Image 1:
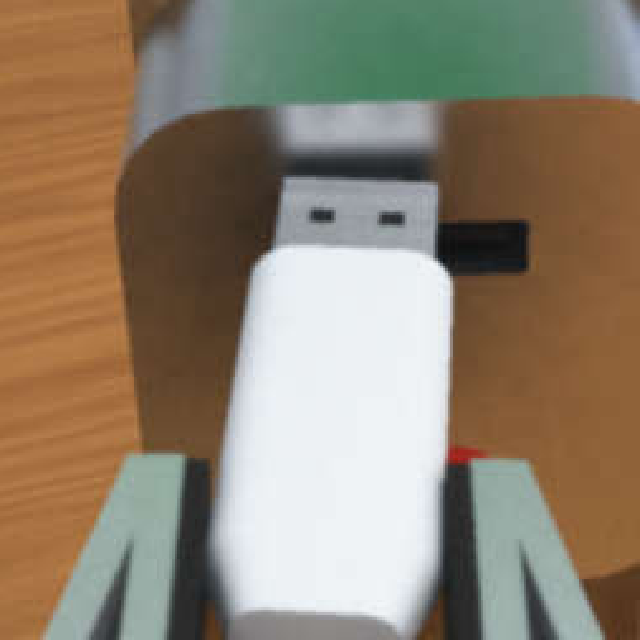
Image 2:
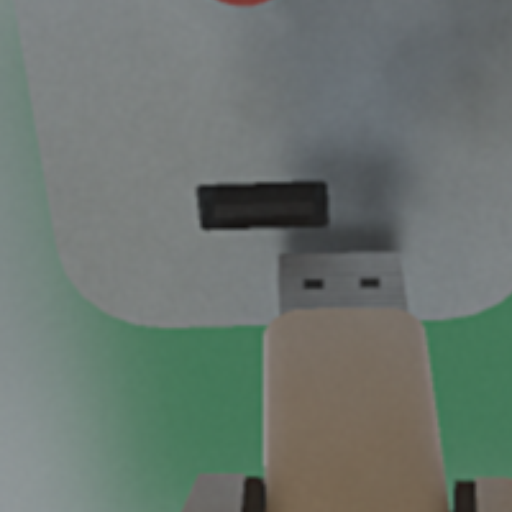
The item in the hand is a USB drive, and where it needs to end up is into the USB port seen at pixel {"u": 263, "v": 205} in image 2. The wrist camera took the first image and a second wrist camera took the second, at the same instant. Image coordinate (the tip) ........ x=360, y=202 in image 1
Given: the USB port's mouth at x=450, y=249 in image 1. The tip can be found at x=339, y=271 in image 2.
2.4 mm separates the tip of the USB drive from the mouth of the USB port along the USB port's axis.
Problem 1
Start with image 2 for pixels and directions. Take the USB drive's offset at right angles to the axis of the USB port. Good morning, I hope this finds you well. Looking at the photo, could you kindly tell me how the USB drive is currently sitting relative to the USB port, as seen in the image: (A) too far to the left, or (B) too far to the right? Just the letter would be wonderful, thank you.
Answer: B

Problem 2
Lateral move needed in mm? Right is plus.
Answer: -7.8 mm

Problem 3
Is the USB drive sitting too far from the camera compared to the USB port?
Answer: Yes

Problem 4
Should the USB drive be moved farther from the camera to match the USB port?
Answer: No

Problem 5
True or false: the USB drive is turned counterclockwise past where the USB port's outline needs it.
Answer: False

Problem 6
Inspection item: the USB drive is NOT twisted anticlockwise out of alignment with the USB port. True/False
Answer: True
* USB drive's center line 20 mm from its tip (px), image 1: x=344, y=352
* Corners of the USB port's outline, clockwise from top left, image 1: x=371, y=224, x=529, y=219, x=528, y=273, x=372, y=278
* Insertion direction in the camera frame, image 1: [0.02, -0.62, 0.78]
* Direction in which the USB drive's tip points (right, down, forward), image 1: [0.08, -0.62, 0.78]
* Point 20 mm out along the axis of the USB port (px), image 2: x=250, y=321
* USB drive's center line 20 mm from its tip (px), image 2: x=348, y=392
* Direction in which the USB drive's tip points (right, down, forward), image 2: [-0.04, -0.62, 0.78]
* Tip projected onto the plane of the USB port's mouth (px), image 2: x=339, y=258
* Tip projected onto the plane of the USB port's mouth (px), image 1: x=360, y=186

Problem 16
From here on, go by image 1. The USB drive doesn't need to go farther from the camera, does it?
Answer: Yes, it does.
